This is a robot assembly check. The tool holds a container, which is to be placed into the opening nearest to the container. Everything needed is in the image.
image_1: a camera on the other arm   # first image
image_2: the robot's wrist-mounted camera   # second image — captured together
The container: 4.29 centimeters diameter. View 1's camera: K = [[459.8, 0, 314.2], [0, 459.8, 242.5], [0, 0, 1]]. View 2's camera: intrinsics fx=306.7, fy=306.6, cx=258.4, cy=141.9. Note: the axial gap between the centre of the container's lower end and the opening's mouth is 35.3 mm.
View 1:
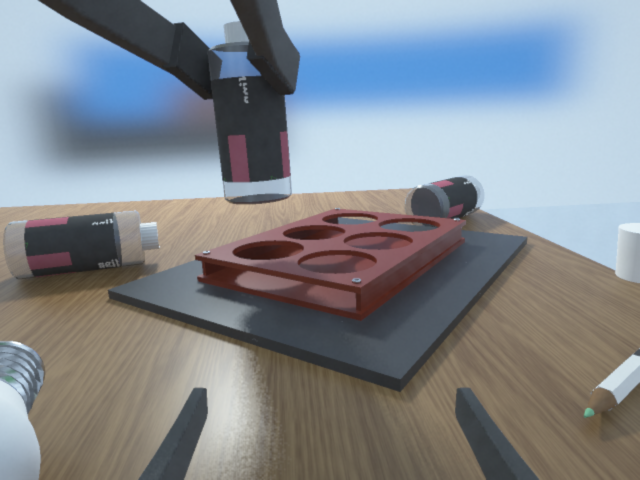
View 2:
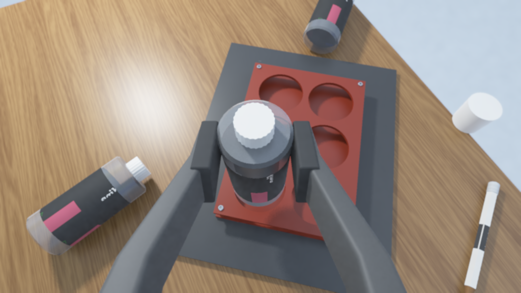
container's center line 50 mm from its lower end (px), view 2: [256, 158]
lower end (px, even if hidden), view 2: [258, 180]
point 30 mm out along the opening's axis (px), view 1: [265, 205]
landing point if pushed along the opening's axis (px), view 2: [258, 193]
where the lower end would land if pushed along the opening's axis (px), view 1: [262, 252]

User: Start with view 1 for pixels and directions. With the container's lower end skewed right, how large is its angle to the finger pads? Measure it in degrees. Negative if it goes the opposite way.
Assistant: 1.4
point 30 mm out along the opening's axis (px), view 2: [259, 175]
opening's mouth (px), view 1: [268, 249]

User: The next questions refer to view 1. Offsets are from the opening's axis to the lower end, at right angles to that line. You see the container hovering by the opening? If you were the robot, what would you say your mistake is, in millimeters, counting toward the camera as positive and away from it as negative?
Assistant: +5.2 mm

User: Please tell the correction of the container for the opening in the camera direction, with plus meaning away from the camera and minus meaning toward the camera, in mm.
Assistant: +5.2 mm
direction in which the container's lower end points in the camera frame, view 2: [0.02, 0.42, 0.91]
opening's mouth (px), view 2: [259, 186]
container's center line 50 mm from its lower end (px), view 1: [251, 117]
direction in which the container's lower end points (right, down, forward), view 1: [0.06, 0.96, 0.26]
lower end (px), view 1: [258, 198]

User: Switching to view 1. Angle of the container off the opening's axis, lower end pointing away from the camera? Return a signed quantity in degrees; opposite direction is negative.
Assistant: -0.1

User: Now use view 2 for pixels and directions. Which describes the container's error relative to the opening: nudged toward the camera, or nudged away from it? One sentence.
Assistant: It's nudged toward the camera.

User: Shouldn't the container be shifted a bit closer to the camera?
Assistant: No
